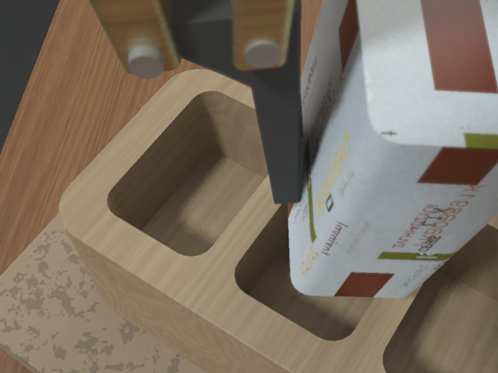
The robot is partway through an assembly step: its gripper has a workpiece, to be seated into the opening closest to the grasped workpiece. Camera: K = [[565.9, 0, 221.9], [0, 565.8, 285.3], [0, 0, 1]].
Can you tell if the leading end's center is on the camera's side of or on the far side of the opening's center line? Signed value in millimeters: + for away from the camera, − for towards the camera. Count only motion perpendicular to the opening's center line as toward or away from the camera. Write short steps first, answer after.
Leading end at (347, 205), opening at (333, 238)
Gap along the axis ≈ 10.8 mm
Pushed straight in, it lands at (340, 228)
Its miss has a component of 11.1 px away from the camera
Scale that way ≈ 3.31 px/mm
Offset = 11.1 / 3.31 = 3.4 mm
So: 3.4
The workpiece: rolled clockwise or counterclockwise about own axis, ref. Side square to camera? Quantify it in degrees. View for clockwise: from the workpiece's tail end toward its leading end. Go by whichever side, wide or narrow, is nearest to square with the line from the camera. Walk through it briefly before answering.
Across its leading end, its midline runs from (287, 203) to (406, 208)
Square to the camera, that would run from (294, 178) to (402, 234)
So it's rolled about 29° counterclockwise
So: Counterclockwise, 29°
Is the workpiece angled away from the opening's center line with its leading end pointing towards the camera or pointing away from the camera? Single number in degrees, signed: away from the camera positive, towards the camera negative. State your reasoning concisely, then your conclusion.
Leading end at (347, 205)
50 mm back along its center line: (432, 52)
If it were straight, that would be at (399, 35)
The difference has a component of 8.1 px towards the camera
At about 4.43 px/mm, that's 8.1 / 4.43 = 1.8 mm
Its tail end leans asin(1.8 / 50) = 2° that way, so its leading end points away from the camera
So: 2
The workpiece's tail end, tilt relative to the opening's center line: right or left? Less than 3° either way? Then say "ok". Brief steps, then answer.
Leading end at (347, 205)
50 mm back along its center line: (432, 52)
If it were straight, that would be at (399, 35)
The difference has a component of 36.4 px right
At about 6.33 px/mm, that's 36.4 / 6.33 = 5.8 mm
Its tail end leans asin(5.8 / 50) = 7° that way, so its leading end points left
So: Right
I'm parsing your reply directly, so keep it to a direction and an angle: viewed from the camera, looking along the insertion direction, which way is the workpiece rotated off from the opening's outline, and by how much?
counterclockwise 34°
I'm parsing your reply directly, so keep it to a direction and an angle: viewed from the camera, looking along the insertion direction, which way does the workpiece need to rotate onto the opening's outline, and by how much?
clockwise 34°
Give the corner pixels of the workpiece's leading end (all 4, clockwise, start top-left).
(284, 122), (396, 128), (417, 299), (291, 295)
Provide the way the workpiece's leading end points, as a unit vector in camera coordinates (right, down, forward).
[-0.07, 0.36, 0.93]
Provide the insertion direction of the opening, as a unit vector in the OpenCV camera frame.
[0.03, 0.43, 0.90]
